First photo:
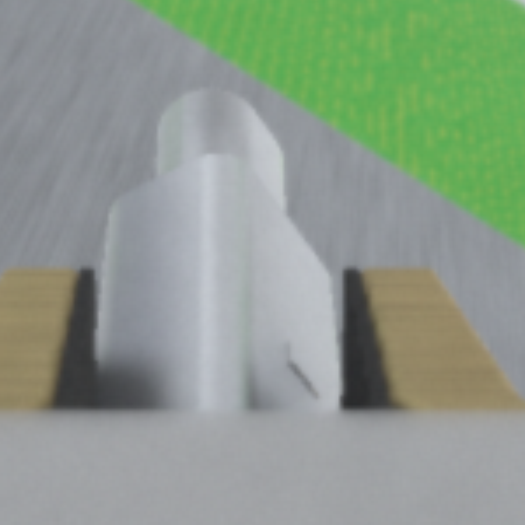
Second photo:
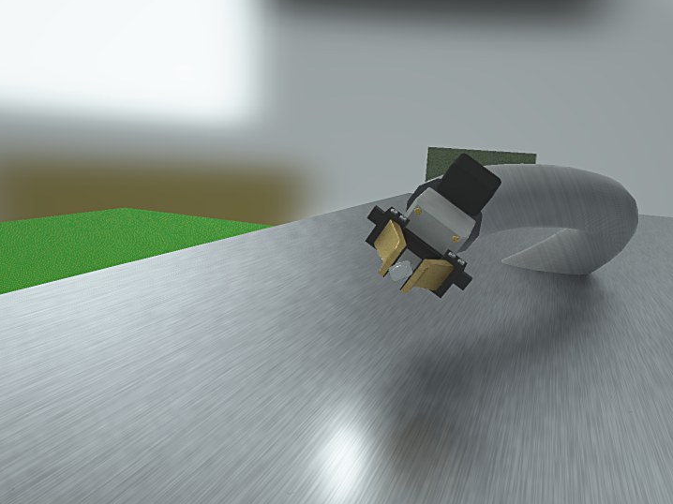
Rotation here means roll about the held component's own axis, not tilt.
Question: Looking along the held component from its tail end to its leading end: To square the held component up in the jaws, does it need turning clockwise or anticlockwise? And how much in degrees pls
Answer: clockwise, 31 degrees

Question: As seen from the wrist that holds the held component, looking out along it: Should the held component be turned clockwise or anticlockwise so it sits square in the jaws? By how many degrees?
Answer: clockwise, 31 degrees
